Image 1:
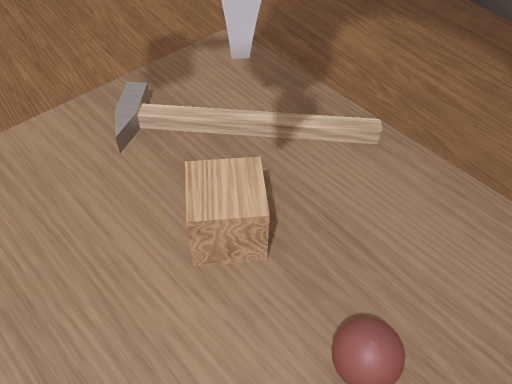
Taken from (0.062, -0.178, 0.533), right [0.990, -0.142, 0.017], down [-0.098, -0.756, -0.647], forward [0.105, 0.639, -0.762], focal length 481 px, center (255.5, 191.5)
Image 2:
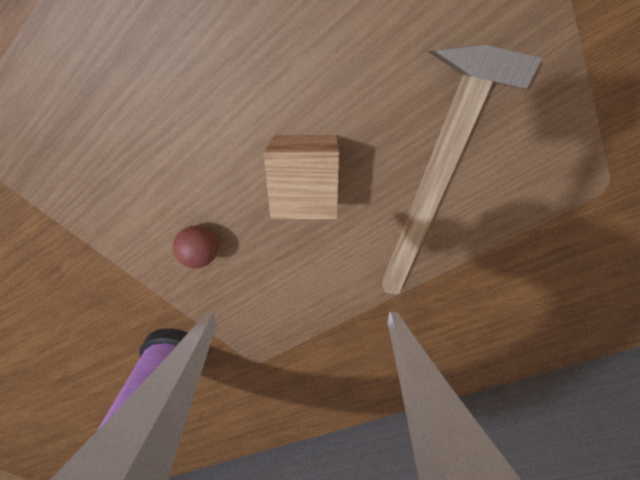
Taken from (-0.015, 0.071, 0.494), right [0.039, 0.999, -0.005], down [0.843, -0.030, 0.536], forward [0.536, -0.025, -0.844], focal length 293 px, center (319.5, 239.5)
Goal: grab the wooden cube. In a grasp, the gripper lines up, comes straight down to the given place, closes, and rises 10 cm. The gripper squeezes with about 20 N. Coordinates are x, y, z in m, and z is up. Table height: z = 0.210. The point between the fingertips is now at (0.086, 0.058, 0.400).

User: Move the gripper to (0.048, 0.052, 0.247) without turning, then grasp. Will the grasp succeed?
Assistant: Yes.

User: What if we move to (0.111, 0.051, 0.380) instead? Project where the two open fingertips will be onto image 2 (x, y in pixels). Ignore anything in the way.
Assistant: (224, 322) and (365, 322)

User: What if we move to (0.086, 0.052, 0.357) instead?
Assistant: (226, 261) and (362, 261)

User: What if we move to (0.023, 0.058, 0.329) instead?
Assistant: (228, 139) and (373, 137)

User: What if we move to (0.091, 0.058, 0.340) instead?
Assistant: (246, 252) and (369, 251)

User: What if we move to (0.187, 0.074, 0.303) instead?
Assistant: (289, 314) and (375, 314)

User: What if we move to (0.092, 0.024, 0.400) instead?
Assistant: (146, 329) and (313, 328)

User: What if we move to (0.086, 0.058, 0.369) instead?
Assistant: (232, 274) and (377, 273)

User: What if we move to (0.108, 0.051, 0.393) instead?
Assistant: (215, 338) and (368, 338)
